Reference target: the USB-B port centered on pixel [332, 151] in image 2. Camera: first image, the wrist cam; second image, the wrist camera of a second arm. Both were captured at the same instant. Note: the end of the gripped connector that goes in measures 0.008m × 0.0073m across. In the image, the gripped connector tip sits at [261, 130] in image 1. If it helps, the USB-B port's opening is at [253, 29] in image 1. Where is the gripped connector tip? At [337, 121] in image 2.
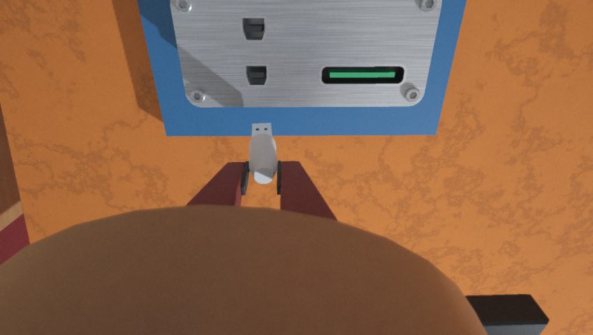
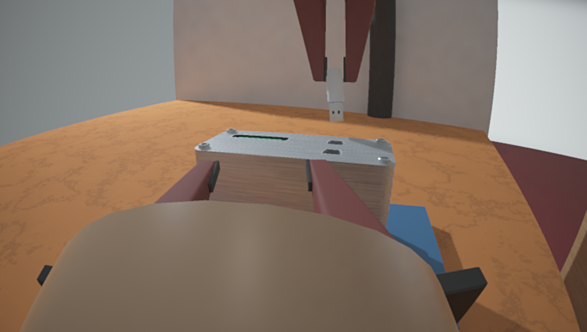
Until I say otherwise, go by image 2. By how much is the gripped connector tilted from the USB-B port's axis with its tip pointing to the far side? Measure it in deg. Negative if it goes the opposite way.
-7
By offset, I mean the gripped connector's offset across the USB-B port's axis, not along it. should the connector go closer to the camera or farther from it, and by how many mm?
closer to the camera, 40 mm
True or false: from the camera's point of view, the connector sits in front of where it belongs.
False
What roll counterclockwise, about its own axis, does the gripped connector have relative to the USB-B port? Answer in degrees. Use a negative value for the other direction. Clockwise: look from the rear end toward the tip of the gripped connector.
0
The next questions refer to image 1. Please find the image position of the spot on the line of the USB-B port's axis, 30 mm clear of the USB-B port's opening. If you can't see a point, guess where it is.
[242, 37]
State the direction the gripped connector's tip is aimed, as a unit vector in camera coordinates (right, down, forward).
[-0.11, -0.57, 0.81]
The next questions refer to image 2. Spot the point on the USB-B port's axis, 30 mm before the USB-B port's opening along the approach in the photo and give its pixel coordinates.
[334, 92]
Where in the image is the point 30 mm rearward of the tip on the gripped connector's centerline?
[334, 73]
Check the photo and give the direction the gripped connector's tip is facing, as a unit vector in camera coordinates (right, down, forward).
[0.06, 0.98, 0.21]
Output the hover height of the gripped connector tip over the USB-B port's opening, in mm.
8 mm
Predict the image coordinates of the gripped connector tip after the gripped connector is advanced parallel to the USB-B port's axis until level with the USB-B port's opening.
[336, 133]
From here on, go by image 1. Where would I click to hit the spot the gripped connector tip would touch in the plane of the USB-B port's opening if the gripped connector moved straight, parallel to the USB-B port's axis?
[263, 124]
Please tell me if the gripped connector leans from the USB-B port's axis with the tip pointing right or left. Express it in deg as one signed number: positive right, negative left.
-6
